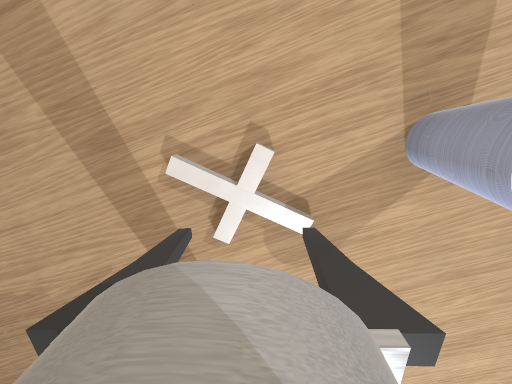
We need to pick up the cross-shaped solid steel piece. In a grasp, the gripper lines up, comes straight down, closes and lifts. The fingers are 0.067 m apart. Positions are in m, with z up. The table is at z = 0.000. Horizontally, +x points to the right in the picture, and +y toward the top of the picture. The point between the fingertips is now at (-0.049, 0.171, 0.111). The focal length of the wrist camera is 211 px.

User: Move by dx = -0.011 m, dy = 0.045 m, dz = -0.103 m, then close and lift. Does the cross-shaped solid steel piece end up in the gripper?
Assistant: No.

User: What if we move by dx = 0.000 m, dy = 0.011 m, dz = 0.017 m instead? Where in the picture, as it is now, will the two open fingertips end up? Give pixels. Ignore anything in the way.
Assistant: (178, 229) and (310, 228)

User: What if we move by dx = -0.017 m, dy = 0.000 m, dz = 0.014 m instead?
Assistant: (153, 244) and (275, 243)

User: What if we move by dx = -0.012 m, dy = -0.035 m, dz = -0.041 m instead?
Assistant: (196, 245) and (275, 244)

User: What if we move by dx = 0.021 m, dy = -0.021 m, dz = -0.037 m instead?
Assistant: (234, 232) and (318, 232)

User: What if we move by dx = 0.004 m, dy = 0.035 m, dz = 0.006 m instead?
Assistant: (189, 179) and (316, 177)

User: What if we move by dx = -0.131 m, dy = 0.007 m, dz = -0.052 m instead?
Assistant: (57, 192) and (134, 191)

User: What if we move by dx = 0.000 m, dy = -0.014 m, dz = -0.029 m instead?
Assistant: (205, 229) and (294, 229)

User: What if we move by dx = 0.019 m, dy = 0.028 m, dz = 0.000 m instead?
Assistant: (221, 188) and (341, 186)
